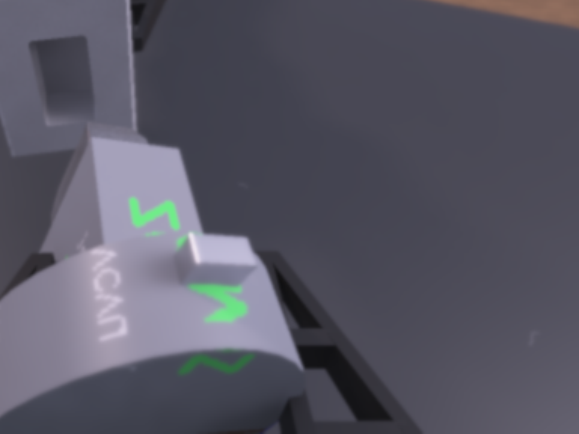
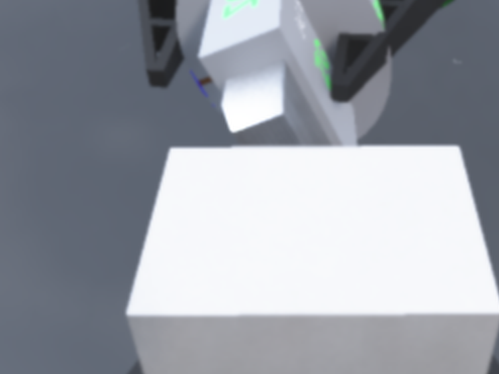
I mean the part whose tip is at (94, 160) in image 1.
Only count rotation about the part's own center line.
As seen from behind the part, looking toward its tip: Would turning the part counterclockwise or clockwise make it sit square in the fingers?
Counterclockwise

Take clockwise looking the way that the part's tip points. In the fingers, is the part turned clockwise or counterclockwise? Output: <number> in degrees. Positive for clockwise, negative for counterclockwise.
23

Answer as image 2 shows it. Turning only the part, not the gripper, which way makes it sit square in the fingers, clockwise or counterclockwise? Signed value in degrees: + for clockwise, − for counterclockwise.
23

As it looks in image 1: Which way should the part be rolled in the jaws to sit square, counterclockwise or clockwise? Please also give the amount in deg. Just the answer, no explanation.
Counterclockwise, 23°
